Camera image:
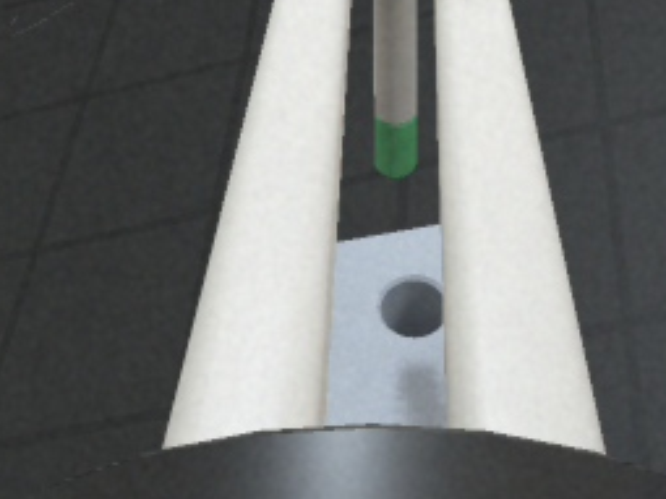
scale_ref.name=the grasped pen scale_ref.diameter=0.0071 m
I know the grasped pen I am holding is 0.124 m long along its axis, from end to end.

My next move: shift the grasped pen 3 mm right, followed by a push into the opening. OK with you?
Yes. It's already straight, so go ahead.
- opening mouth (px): [413, 305]
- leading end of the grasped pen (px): [395, 166]
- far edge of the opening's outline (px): [413, 277]
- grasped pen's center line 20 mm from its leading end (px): [395, 72]
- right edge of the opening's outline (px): [447, 305]
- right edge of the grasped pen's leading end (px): [410, 166]
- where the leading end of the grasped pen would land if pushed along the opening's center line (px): [396, 304]
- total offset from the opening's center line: 3 mm
